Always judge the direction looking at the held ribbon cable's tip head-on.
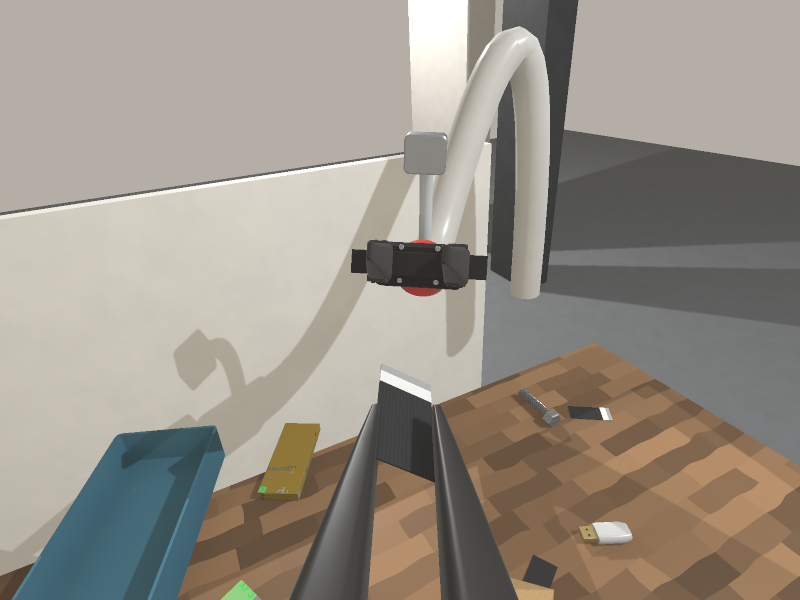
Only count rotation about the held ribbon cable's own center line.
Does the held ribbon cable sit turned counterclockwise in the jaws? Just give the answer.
Yes
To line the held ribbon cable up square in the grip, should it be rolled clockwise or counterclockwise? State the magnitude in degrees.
Clockwise, 28°
